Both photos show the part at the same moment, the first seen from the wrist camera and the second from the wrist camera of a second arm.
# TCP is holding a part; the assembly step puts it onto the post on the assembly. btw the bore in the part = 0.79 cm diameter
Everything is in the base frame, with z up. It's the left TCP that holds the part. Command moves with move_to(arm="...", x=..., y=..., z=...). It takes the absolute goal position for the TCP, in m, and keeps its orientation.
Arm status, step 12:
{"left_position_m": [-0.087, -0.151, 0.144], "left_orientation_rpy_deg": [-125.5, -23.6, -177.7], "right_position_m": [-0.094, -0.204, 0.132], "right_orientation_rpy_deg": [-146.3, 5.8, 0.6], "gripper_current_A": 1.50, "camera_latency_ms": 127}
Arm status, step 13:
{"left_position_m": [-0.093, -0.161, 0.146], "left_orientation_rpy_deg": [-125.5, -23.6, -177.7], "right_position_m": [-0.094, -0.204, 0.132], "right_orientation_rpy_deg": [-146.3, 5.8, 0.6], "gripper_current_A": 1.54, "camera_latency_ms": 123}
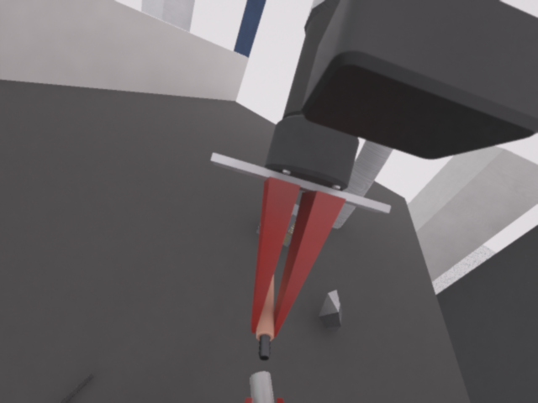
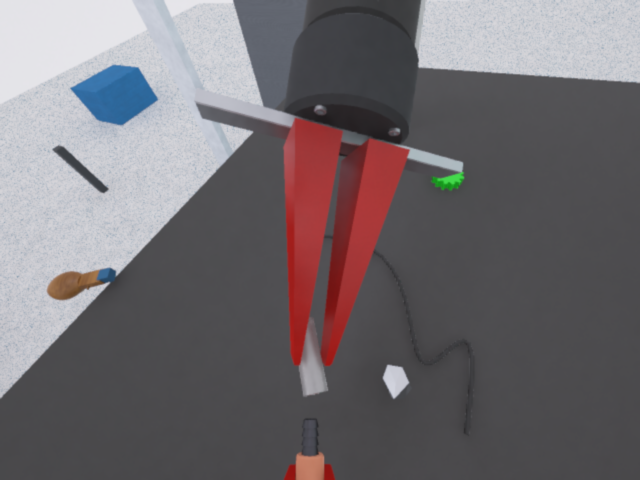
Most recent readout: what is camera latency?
123 ms
